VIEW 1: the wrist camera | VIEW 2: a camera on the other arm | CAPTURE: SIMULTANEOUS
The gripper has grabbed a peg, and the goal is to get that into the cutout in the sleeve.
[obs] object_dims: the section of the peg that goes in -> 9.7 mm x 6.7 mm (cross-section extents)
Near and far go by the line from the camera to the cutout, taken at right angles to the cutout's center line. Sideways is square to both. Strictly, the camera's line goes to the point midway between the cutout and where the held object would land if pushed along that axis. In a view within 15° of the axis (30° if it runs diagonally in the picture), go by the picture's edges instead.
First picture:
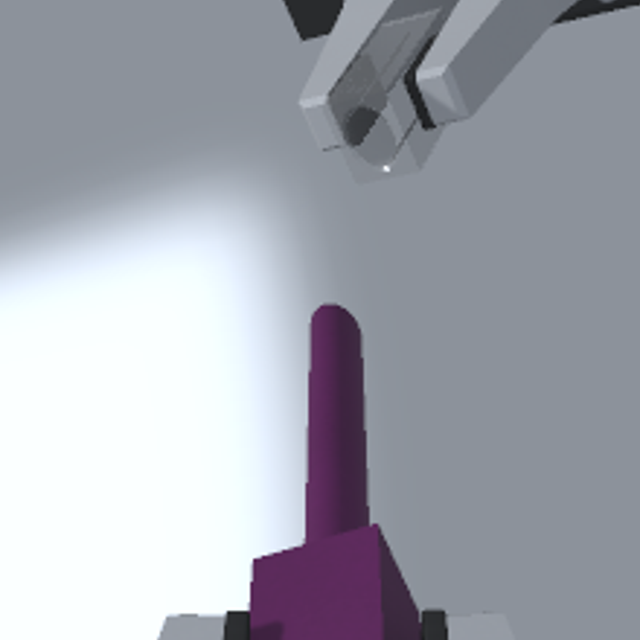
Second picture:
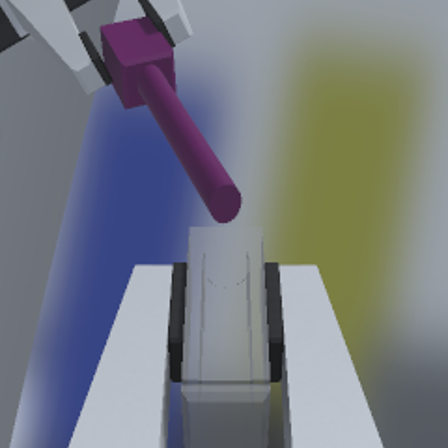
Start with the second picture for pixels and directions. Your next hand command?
Tilt the peg's back end 21.3° right, pivoting on its tip. Shift the peg 14 mm toward the camera. Then push it straight in.

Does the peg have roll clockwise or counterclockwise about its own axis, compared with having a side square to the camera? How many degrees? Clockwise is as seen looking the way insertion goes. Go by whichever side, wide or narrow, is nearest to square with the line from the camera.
Counterclockwise, 22.5°

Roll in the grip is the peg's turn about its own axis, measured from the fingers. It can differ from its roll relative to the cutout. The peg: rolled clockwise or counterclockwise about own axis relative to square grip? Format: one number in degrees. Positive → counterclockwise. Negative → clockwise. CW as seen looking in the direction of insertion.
20.5
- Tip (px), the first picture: (336, 333)
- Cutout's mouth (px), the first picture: (370, 139)
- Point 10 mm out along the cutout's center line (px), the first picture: (348, 172)
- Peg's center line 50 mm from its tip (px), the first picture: (338, 575)
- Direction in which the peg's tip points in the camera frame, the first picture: [0.01, -0.50, 0.87]
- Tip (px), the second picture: (225, 204)
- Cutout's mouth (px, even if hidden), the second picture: (225, 261)
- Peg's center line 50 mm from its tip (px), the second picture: (151, 84)
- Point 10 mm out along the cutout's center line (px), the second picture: (225, 220)
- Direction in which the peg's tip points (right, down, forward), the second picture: [0.36, 0.46, -0.81]
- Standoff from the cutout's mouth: 31 mm
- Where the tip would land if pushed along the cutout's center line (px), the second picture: (225, 320)
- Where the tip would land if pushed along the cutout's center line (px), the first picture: (403, 214)

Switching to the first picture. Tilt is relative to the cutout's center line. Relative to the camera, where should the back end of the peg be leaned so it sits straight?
Away from the camera

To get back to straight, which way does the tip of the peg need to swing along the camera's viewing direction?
Toward the camera

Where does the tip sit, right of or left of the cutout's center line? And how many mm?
Right, 10 mm
